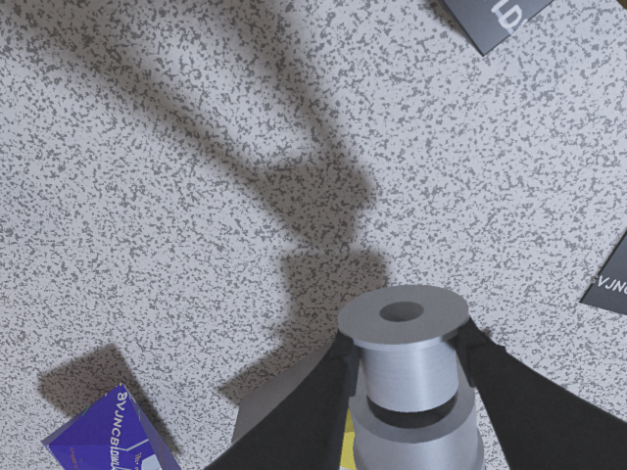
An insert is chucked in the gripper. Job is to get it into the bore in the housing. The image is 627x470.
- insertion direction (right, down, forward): [0.18, 0.86, 0.48]
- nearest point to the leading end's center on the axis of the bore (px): (407, 368)
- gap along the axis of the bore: 9.7 mm
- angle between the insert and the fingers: 78°
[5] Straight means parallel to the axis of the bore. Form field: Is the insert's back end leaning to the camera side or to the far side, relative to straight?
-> The back end leans 12° to the far side.
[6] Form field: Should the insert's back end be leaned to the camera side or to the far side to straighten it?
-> The back end should be leaned 12° to the camera side.
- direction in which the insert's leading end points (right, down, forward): [0.17, 0.94, 0.30]
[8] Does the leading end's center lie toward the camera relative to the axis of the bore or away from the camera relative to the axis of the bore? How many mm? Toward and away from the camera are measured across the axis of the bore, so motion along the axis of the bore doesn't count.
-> 6.1 mm toward
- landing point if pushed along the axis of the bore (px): (413, 406)
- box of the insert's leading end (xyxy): [365, 358, 458, 411]
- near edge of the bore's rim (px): (414, 426)
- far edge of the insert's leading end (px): (407, 359)
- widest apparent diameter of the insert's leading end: 93 px
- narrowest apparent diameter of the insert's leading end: 53 px
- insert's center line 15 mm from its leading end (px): (405, 338)
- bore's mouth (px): (409, 391)
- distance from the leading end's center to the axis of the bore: 6.2 mm
